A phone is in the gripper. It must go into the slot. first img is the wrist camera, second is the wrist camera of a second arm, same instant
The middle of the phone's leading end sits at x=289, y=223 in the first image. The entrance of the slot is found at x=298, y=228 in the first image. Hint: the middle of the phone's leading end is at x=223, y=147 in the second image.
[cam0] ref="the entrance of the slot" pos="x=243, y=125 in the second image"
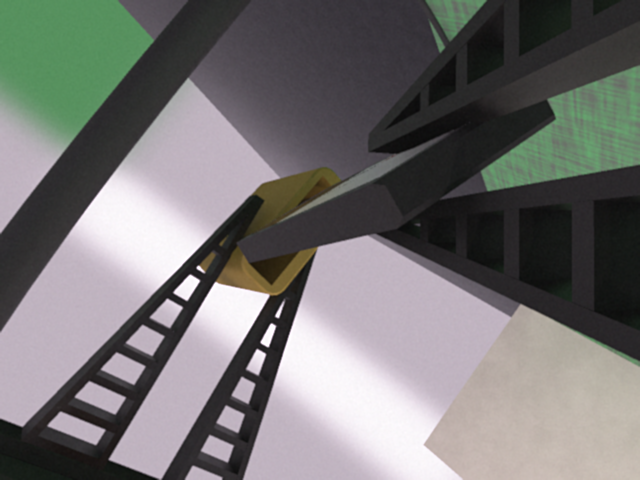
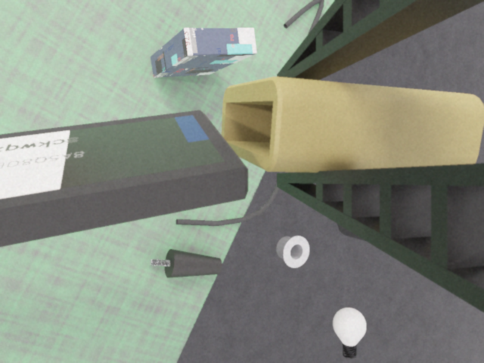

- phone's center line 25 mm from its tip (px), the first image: x=311, y=214
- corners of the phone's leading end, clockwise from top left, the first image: x=240, y=244, x=327, y=191, x=334, y=204, x=248, y=258
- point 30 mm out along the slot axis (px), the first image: x=336, y=226
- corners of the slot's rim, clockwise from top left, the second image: x=225, y=102, x=273, y=100, x=269, y=159, x=223, y=140
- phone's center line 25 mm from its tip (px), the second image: x=137, y=160
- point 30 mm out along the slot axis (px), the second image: x=141, y=120
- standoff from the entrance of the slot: 6.6 mm
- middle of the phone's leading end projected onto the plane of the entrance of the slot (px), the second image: x=245, y=147
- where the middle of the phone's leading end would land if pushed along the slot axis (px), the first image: x=282, y=224
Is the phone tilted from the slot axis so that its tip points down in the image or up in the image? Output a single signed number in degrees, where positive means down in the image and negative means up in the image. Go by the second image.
-10.2
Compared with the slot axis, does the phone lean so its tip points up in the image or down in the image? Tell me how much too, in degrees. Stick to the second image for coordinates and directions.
10.2 deg up
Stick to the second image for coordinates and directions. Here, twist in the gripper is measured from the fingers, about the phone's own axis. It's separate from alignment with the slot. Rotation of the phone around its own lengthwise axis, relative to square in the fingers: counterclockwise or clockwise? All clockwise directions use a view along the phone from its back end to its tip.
counterclockwise
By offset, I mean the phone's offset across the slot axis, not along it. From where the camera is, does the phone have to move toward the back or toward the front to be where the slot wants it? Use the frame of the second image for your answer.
back
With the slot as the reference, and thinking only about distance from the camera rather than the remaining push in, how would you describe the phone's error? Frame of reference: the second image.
Closer to the camera than the target
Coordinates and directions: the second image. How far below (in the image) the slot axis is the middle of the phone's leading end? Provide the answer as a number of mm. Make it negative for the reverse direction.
6.8
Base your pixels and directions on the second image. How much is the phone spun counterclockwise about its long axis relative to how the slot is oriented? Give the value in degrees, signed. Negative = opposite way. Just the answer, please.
-16.6
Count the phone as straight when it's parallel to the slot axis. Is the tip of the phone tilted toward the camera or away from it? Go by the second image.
away
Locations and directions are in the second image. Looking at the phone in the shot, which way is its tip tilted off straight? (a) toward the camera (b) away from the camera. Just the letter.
b
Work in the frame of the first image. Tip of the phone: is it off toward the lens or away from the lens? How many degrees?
Away from the lens, 8.6°
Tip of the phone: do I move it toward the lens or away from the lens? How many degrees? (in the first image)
Toward the lens, 8.6°
